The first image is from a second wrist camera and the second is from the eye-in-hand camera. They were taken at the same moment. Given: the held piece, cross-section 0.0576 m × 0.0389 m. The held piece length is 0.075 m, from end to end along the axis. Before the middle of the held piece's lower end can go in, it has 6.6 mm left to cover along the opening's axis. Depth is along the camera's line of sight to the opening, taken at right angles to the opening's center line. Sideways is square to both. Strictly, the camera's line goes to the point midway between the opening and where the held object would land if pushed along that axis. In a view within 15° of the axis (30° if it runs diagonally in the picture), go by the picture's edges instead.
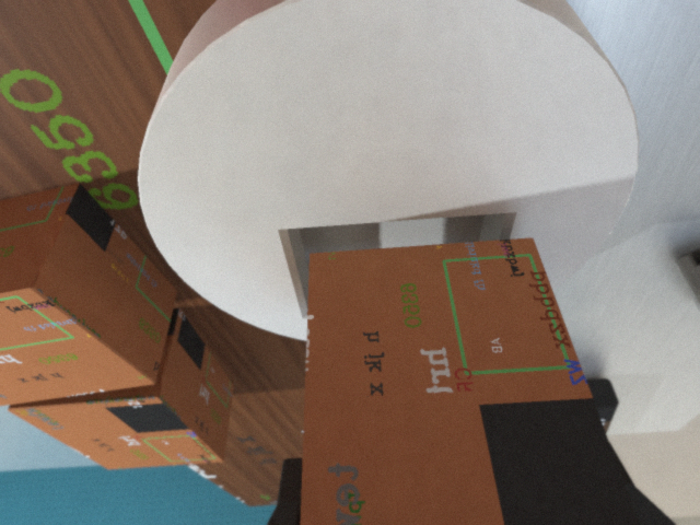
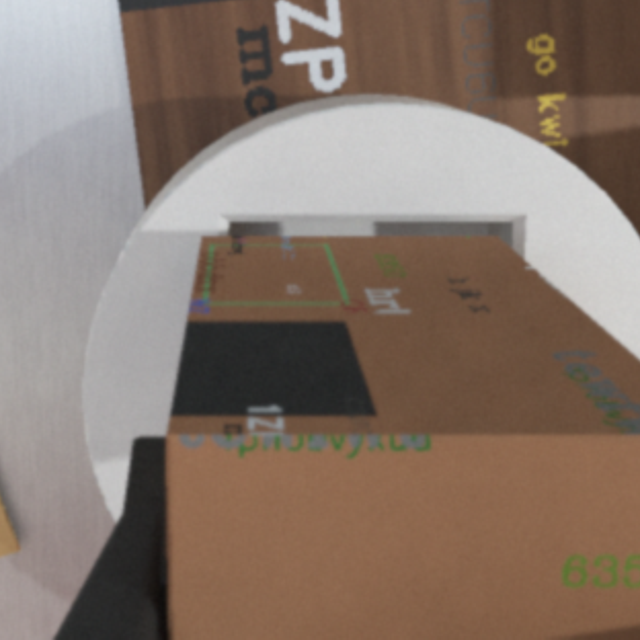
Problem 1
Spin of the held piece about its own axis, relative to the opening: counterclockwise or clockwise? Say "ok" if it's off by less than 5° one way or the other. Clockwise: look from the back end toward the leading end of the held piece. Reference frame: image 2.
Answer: ok
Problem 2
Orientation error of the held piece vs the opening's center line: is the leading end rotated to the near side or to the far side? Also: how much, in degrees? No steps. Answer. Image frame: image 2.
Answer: 1° to the near side
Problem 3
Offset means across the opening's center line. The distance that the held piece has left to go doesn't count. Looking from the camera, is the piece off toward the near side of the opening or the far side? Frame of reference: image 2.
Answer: Near side
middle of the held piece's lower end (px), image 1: (417, 289)
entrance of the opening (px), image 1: (396, 272)
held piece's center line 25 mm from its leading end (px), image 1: (429, 367)
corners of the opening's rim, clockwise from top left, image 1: (286, 234), (507, 218), (485, 303), (307, 315)
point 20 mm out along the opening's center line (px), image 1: (402, 330)
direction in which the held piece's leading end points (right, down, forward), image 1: [-0.03, -0.76, 0.65]
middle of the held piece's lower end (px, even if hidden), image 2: (347, 330)
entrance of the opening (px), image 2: (370, 318)
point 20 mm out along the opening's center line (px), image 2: (388, 358)
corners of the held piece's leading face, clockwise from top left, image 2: (204, 237), (493, 237), (485, 419), (205, 419)
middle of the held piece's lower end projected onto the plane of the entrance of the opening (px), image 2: (343, 318)
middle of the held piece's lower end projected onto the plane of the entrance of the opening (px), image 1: (415, 271)
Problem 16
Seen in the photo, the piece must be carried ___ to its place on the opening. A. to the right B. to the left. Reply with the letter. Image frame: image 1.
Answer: B
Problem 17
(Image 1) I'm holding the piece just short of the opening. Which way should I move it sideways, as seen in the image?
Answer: Left.
